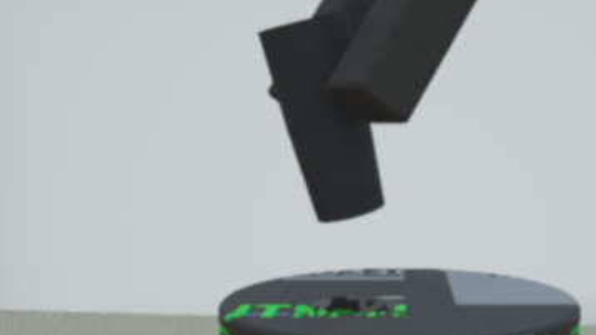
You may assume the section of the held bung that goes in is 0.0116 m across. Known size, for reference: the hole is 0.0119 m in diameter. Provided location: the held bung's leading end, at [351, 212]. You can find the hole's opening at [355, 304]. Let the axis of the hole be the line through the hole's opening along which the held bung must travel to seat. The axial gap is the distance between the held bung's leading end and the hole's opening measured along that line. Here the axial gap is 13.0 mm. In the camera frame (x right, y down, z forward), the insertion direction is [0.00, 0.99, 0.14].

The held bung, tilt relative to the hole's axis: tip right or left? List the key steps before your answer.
Tip at [351, 212]
20 mm back along its center line: [315, 71]
If it were straight, that would be at [350, 67]
The difference has a component of 34.6 px left
At about 7.33 px/mm, that's 34.6 / 7.33 = 4.7 mm
Its back end leans asin(4.7 / 20) = 14° that way, so its tip points right
Final answer: right
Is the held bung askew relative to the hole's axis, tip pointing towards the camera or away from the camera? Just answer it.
away
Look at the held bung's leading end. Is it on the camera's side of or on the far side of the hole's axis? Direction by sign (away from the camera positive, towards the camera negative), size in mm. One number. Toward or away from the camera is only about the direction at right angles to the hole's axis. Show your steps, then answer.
Tip at [351, 212], hole at [355, 304]
Gap along the axis ≈ 13.0 mm
Pushed straight in, it lands at [352, 302]
Its miss has a component of 2.3 px away from the camera
Scale that way ≈ 1.46 px/mm
Offset = 2.3 / 1.46 = 1.6 mm
Final answer: +1.6
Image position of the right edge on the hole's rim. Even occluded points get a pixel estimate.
[396, 303]
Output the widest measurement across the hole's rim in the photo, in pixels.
83 px
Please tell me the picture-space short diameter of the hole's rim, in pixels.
18 px
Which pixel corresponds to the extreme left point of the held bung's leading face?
[317, 220]
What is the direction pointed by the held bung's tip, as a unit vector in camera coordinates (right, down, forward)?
[0.23, 0.94, 0.25]
